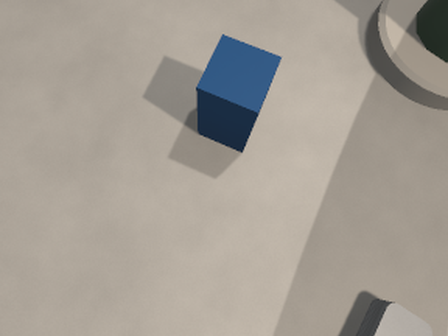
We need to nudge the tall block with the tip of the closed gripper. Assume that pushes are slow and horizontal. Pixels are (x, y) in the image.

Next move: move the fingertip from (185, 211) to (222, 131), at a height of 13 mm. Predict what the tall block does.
It slides along with almost no turn.

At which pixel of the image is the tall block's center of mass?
(233, 101)
